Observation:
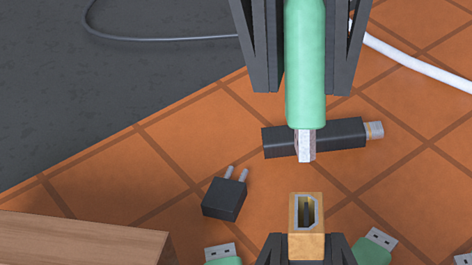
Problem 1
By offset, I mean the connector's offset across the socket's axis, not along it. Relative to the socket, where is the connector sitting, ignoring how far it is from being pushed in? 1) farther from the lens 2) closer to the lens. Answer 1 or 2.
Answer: 2
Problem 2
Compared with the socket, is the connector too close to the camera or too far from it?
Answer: Too close
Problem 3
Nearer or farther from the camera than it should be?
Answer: nearer
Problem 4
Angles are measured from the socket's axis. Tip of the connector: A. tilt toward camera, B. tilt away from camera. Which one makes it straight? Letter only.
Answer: B
